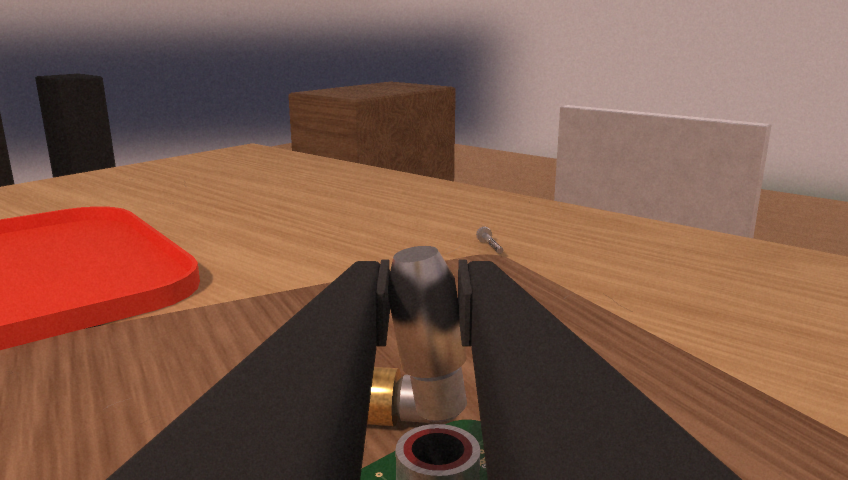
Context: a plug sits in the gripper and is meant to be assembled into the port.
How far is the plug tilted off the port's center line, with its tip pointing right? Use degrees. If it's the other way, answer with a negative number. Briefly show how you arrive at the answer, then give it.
Tip at [442, 411]
30 mm back along its center line: [423, 298]
If it were straight, that would be at [443, 296]
The difference has a component of 20.5 px left
At about 4.42 px/mm, that's 20.5 / 4.42 = 4.6 mm
Its top leans asin(4.6 / 30) = 9° that way, so its tip points right
Final answer: 9
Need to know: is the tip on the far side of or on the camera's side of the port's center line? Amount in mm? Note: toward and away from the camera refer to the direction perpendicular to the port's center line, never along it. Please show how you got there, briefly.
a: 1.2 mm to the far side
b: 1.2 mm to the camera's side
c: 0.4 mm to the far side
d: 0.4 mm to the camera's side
Tip at [442, 411], port at [437, 448]
Gap along the axis ≈ 11.2 mm
Pushed straight in, it lands at [442, 451]
Its miss has a component of 3.0 px towards the camera
Scale that way ≈ 2.48 px/mm
Offset = 3.0 / 2.48 = 1.2 mm
Final answer: b
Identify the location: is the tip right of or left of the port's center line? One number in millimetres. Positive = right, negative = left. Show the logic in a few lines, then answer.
Tip at [442, 411], port at [437, 448]
Gap along the axis ≈ 11.2 mm
Pushed straight in, it lands at [442, 451]
Its miss has a component of 4.2 px right
Scale that way ≈ 4.06 px/mm
Offset = 4.2 / 4.06 = 1.0 mm
Final answer: 1.0
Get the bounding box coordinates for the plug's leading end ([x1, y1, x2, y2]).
[424, 401, 460, 422]
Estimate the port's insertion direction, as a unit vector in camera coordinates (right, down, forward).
[0.00, 0.95, 0.32]
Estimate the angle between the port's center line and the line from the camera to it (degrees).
54 deg
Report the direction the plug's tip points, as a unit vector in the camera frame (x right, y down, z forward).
[0.15, 0.94, 0.31]
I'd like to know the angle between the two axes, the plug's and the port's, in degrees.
9 deg
